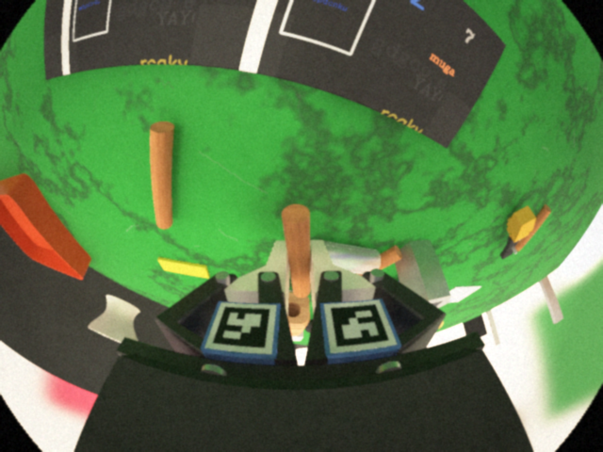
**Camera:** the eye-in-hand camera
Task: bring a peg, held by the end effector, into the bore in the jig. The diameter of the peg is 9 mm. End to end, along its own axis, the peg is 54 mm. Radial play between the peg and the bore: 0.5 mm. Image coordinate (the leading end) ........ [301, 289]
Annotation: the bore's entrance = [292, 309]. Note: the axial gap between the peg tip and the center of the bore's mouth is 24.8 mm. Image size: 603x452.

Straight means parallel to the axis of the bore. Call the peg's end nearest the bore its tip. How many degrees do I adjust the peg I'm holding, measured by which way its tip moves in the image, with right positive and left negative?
-11°
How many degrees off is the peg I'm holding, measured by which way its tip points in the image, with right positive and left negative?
11°
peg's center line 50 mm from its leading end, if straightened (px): [323, 228]
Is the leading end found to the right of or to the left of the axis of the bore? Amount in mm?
right, 1 mm
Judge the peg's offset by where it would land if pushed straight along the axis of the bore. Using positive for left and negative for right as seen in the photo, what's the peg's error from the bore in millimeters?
-1 mm
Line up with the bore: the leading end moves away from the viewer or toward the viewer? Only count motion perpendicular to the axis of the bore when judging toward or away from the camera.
toward
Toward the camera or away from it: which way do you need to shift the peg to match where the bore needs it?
Toward
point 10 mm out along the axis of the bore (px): [294, 304]
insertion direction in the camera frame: [-0.13, 0.66, 0.74]
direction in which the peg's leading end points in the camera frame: [0.05, 0.70, 0.71]
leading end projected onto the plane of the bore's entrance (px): [295, 305]
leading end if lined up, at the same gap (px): [298, 294]
